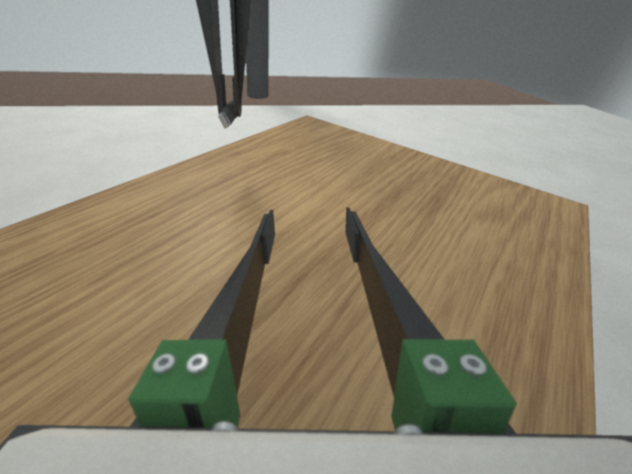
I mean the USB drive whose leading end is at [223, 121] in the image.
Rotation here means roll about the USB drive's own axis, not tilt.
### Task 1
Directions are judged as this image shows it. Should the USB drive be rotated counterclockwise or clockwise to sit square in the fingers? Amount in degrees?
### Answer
Clockwise, 26°
